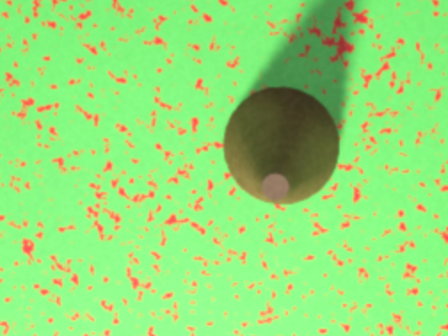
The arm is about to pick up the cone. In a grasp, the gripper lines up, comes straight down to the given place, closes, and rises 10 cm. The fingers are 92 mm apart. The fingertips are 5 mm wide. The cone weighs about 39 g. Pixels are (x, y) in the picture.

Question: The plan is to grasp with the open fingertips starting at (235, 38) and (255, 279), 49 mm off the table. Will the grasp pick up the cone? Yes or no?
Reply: No
